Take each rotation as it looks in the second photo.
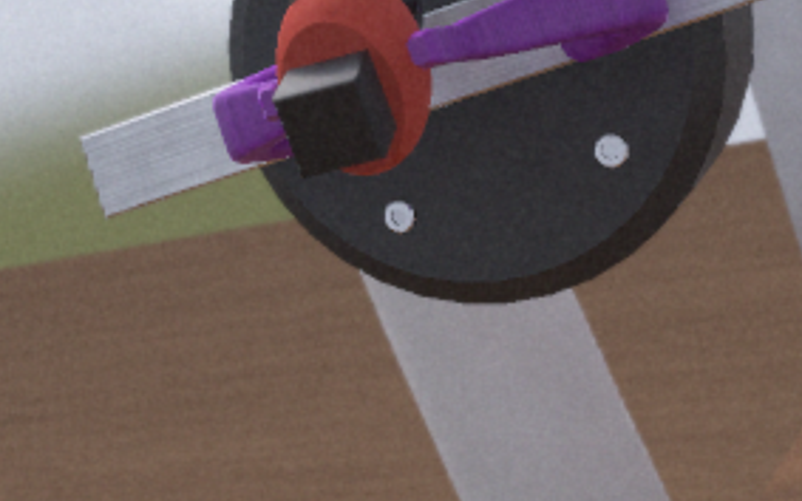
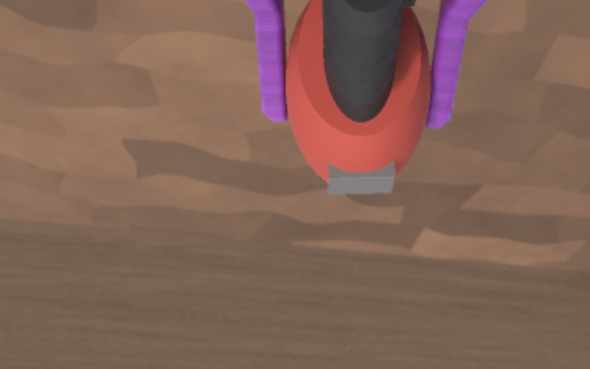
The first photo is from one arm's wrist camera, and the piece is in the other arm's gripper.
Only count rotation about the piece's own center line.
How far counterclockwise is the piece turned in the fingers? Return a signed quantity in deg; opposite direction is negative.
4
